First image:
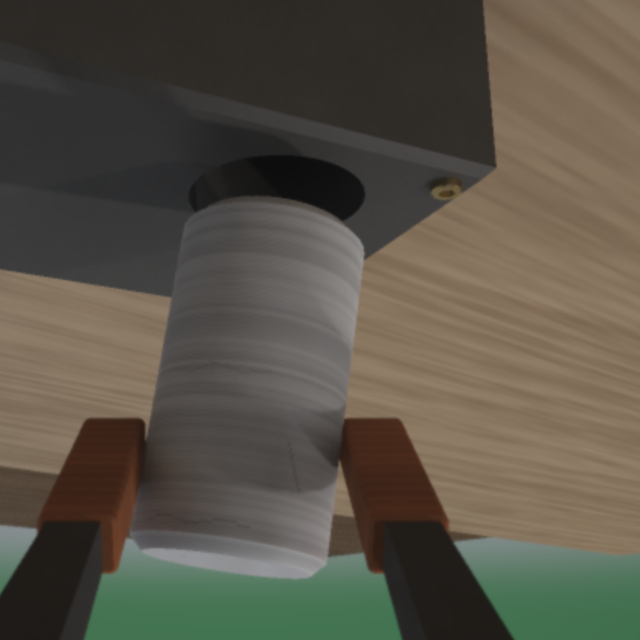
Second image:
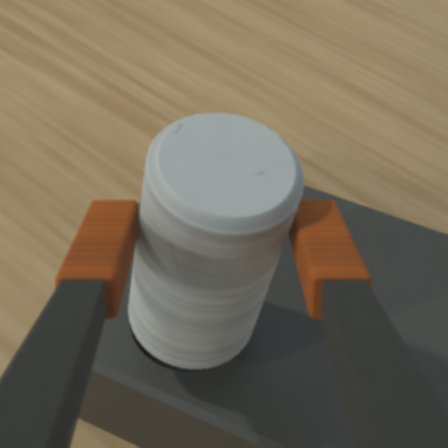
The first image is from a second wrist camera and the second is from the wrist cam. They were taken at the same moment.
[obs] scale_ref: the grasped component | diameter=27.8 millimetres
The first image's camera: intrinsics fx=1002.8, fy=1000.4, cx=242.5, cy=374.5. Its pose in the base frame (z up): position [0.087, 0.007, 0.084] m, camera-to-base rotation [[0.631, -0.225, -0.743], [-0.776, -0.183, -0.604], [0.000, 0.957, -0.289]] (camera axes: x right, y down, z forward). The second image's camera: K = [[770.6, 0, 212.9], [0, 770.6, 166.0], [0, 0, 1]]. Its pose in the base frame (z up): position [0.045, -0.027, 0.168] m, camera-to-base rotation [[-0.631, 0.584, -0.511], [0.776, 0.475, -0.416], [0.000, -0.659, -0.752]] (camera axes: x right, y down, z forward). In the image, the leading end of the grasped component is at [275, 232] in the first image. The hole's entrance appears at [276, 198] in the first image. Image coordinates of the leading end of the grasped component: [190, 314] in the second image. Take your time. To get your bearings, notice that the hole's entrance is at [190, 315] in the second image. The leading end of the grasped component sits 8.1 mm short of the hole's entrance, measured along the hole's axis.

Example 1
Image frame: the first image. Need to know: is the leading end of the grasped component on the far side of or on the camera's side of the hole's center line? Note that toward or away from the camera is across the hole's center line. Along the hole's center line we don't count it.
Camera's side
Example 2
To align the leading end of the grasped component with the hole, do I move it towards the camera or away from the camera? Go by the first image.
Away
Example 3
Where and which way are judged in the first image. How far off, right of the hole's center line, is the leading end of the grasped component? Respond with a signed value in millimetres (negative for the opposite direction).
-0.3
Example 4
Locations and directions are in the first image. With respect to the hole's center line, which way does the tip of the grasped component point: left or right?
Right
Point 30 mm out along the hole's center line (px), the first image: [278, 377]
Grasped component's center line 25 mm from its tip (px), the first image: [252, 387]
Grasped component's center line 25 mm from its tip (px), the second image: [206, 249]
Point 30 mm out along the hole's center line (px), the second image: [186, 239]
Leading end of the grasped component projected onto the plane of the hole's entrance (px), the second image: [191, 333]
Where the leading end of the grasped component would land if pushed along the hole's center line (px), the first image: [274, 185]
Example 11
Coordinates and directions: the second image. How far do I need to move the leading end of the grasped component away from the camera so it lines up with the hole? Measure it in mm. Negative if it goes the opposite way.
4.6
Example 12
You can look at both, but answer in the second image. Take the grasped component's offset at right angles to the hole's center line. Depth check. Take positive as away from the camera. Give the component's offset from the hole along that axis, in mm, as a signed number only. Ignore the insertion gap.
-4.6
